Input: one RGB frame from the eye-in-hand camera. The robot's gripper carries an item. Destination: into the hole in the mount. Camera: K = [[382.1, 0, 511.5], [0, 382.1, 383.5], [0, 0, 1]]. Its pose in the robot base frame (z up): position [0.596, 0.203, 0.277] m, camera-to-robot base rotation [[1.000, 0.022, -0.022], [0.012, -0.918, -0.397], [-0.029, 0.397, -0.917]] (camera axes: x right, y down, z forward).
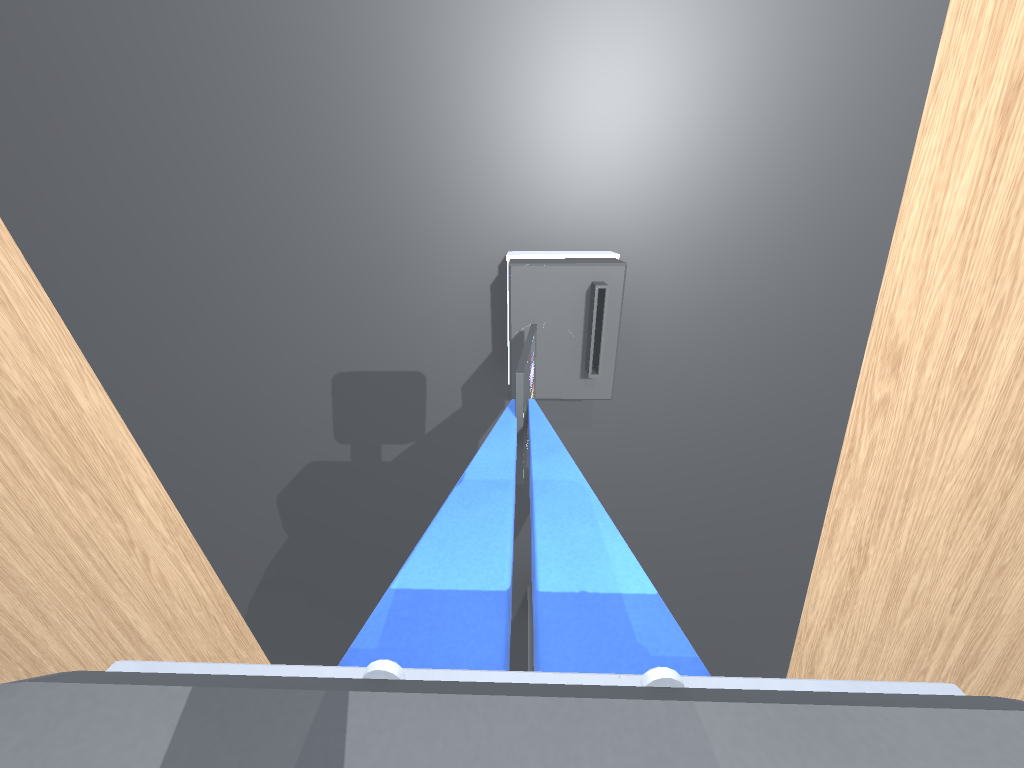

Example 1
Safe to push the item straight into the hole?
No. Swing the item's rear end 5 degrees to the right and 2 degrees away from the viewer, pivoting on its leading end. Shift the item 39 mm to the right and 3 mm toward the viewer. Then slide it straight in.
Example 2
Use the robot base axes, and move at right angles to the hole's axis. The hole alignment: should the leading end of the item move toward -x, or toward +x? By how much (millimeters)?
+x, 35 mm
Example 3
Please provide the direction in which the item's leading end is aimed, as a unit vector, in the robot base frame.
[0.10, 0.00, -1.00]
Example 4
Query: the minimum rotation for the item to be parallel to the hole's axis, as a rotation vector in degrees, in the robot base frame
[0, 6, 0]
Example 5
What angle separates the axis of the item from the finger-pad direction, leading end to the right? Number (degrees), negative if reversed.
+6
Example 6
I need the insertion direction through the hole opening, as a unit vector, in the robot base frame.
[0.00, 0.00, -1.00]
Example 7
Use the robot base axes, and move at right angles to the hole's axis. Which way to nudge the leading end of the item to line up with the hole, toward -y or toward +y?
+y
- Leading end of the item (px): (533, 367)
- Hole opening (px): (598, 333)
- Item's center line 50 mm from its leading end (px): (524, 408)
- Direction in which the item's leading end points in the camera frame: [0.13, -0.39, 0.91]
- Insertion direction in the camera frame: [0.03, -0.40, 0.92]
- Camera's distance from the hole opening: 21.7 cm
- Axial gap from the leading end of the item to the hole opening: 11 mm
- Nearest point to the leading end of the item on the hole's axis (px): (602, 339)
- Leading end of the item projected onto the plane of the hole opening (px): (532, 360)
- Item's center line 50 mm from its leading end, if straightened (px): (535, 409)
